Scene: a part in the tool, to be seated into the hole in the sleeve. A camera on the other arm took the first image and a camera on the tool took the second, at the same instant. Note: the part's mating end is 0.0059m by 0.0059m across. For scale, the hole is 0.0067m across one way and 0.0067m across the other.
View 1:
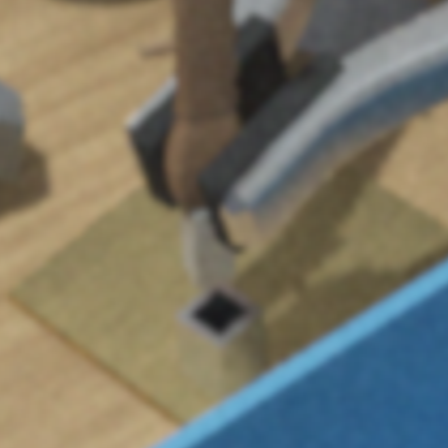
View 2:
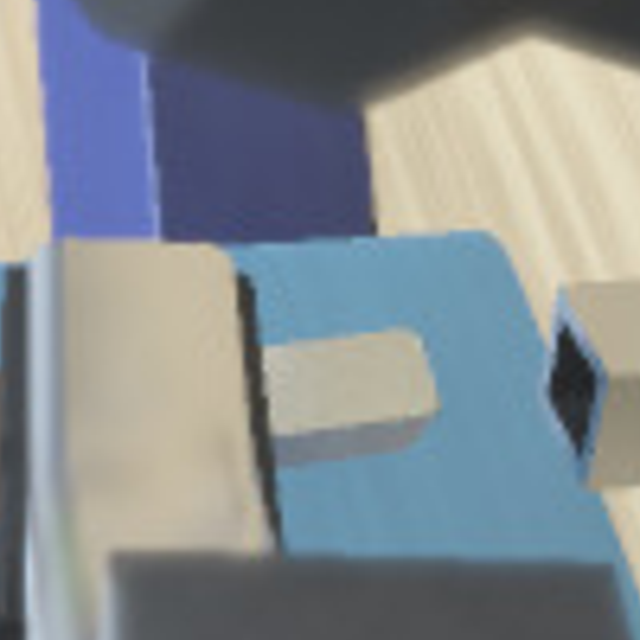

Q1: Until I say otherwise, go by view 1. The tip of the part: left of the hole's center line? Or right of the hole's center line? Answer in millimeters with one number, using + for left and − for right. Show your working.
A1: Tip at [208, 274], hole at [219, 312]
Gap along the axis ≈ 9.9 mm
Pushed straight in, it lands at [213, 318]
Its miss has a component of 6.3 px left
Scale that way ≈ 6.73 px/mm
Offset = 6.3 / 6.73 = 0.9 mm
So: +0.9
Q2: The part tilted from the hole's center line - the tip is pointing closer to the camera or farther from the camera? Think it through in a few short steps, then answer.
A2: Tip at [208, 274]
30 mm back along its center line: [206, 115]
If it were straight, that would be at [192, 127]
The difference has a component of 11.2 px farther from the camera
At about 5.26 px/mm, that's 11.2 / 5.26 = 2.1 mm
Its back end leans asin(2.1 / 30) = 4° that way, so its tip points closer to the camera
So: Closer
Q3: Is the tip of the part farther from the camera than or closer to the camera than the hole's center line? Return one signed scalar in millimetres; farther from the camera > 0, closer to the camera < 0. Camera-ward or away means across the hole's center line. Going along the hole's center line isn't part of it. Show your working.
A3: View 1: tip at [208, 274], hole at [219, 312]
View 2: tip at [418, 387], hole at [571, 387]
Let g be the gap along the axis, d the offset away from view 1's camera, and s the offset to the right in view 1
s ≈ -0.9 mm
In view 1 it looks 5.6 mm out along the axis: 0.64 g + 0.77 d = 5.6
In view 2 it looks 9.6 mm out along the axis: 0.93 g - 0.35 d - 0.05 s = 9.6
Solving: g = 9.9 mm, d = -1.0 mm
So: -1.0
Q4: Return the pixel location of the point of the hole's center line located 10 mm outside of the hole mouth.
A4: [214, 268]
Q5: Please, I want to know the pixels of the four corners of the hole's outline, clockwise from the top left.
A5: [187, 315], [218, 288], [250, 310], [220, 337]
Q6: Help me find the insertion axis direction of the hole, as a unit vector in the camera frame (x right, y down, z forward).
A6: [0.02, 0.74, 0.67]
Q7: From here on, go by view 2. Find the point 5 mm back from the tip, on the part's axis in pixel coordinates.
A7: [346, 397]
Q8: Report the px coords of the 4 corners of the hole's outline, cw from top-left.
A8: [562, 314], [598, 379], [581, 461], [546, 395]
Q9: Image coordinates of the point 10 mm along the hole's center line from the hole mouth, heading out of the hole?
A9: [423, 400]
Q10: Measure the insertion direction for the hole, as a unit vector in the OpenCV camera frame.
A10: [0.97, -0.04, 0.23]
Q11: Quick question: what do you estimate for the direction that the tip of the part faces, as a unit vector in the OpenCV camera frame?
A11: [0.94, -0.09, 0.32]
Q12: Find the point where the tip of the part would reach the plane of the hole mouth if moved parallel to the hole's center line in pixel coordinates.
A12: [564, 375]
